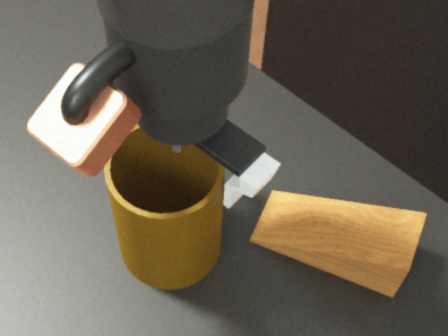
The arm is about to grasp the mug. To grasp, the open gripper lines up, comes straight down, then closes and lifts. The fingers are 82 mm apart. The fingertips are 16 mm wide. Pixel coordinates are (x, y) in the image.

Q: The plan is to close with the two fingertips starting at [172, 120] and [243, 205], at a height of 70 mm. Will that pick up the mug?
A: Yes
